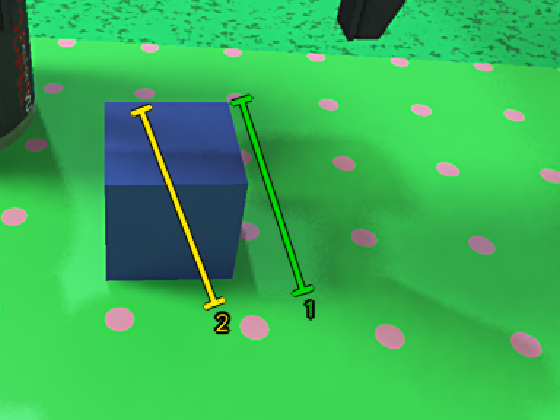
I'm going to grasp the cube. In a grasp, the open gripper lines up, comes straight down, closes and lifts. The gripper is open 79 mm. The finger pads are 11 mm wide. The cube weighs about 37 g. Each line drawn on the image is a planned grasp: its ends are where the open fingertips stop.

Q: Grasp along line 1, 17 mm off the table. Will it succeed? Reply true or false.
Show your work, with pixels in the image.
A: Open fingertips: [241, 100] and [302, 290]
Way in: clear.
Between the pads: nothing. They close 5 mm to the side of it.
Answer: false
